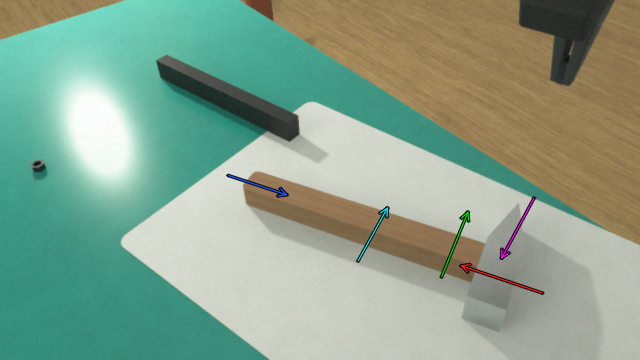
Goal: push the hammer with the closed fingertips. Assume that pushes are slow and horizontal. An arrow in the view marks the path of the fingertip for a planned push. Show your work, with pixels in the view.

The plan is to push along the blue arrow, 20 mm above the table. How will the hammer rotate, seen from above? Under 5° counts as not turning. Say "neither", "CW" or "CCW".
Center of mass: [479, 264]
Path: [227, 175] to [286, 194]
Looking along the push, its line passes 2 mm left of the center of mass.
That leaves almost no lever to turn it.
Answer: neither
